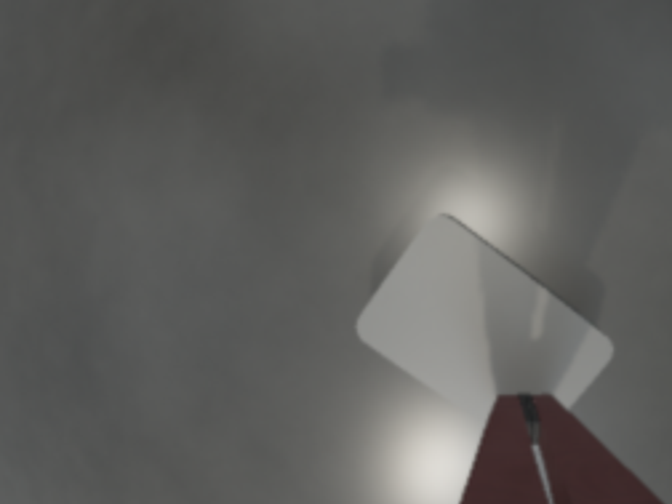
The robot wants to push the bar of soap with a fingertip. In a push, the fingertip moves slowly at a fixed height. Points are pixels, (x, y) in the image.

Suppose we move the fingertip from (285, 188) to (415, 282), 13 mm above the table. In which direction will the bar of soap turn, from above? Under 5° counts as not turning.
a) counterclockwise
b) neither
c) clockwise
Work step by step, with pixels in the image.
In the image, it goes mostly right.
The center of mass is at (485, 331).
The push's line passes through the center of mass.
Pushing right, through the center of mass, slides it with almost no turn.
Answer: b
